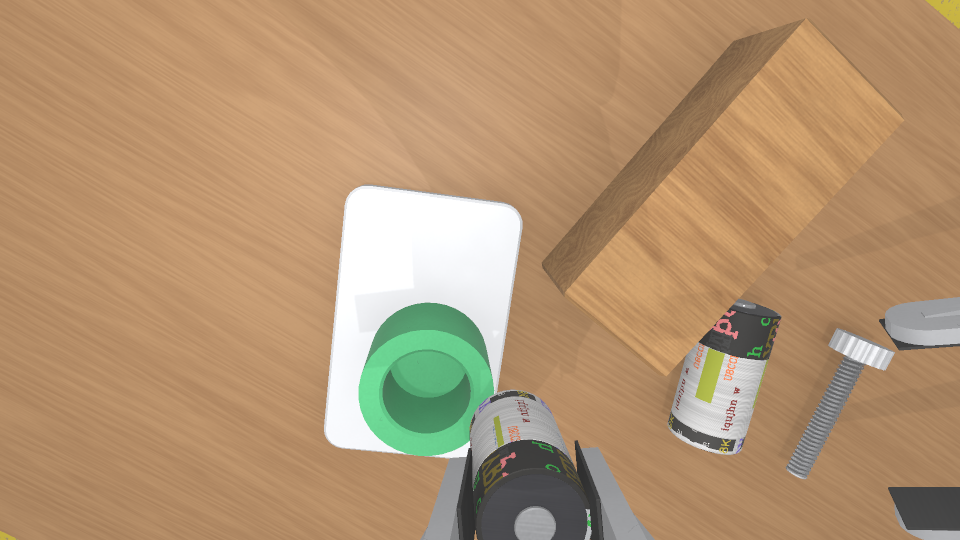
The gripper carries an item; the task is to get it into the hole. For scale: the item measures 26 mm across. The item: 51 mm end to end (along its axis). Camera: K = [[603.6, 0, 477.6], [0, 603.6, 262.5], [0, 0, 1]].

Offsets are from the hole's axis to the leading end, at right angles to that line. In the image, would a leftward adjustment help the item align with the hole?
Yes

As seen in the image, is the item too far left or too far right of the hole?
Too far right

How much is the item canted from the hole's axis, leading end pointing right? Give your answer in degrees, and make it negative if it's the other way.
+1

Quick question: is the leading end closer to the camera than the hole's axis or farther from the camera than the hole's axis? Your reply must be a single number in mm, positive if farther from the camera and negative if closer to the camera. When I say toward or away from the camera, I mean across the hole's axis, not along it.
+12

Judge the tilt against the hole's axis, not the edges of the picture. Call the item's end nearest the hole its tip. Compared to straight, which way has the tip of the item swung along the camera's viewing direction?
Away from the camera
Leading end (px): (512, 430)
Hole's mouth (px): (426, 394)
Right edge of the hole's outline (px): (470, 389)
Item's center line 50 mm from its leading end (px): (534, 524)
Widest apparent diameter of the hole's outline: 89 px
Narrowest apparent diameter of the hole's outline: 82 px
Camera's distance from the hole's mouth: 18.9 cm

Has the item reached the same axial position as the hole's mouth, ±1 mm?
No
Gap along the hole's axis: 6 mm
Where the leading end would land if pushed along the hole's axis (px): (510, 421)
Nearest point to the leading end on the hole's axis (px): (426, 402)
